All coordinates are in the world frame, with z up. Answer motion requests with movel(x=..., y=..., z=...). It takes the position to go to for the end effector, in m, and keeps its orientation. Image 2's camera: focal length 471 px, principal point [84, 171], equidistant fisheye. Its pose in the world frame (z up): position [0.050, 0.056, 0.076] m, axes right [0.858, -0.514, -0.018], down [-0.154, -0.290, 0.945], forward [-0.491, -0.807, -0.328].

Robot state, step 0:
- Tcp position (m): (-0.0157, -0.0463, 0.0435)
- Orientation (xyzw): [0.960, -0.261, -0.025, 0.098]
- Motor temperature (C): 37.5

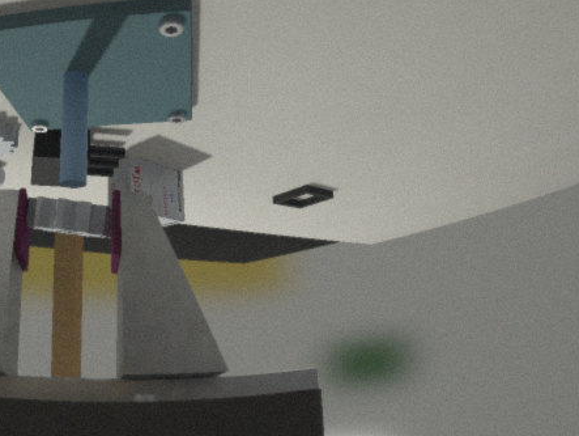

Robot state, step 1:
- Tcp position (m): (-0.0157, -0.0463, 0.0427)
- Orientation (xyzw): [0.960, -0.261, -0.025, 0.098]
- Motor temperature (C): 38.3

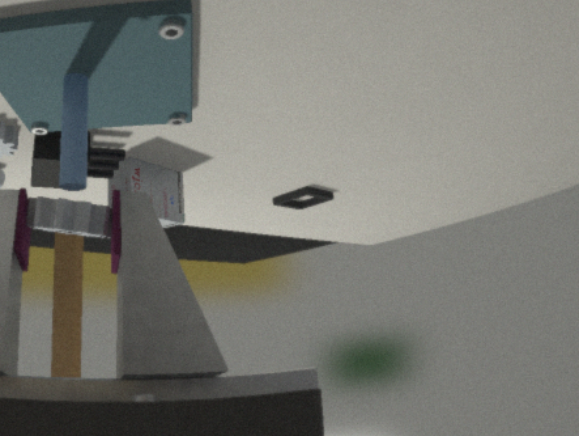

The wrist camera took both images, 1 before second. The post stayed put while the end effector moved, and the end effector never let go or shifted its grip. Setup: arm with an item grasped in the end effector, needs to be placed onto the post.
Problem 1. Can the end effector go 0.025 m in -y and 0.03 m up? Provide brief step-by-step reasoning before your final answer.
Now at (-0.0157, -0.0463, 0.0427)
Move by (0.0000, -0.0250, 0.0300)
x: -0.0157 + 0.0000 = -0.0157
y: -0.0463 - 0.0250 = -0.0713
z: 0.0427 + 0.0300 = 0.0727
Answer: movel(x=-0.0157, y=-0.0713, z=0.0727)

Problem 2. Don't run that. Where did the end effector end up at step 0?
(-0.0157, -0.0463, 0.0435)
